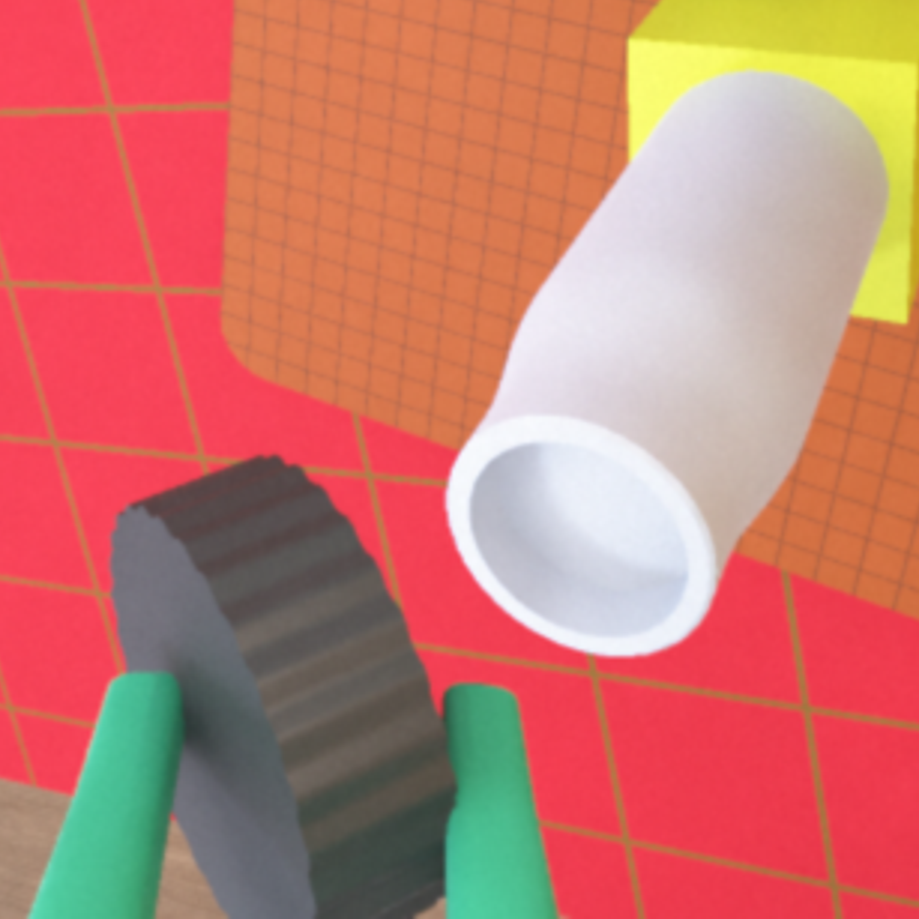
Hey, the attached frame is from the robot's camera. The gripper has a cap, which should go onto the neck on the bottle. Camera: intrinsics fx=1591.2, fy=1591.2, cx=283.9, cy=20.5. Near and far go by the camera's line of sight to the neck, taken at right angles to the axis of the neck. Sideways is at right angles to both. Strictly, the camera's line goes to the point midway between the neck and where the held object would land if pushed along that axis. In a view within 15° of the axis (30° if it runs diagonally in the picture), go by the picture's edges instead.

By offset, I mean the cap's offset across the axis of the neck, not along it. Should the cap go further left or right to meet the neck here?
right

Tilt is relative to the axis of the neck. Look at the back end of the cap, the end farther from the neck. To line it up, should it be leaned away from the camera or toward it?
Toward it

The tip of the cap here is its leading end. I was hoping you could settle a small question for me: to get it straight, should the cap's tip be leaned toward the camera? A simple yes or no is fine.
No

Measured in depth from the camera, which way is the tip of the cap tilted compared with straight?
Toward the camera

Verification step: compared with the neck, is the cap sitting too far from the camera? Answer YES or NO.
NO

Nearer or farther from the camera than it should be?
nearer

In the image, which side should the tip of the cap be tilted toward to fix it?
Left

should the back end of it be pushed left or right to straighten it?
right

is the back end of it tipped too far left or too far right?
left
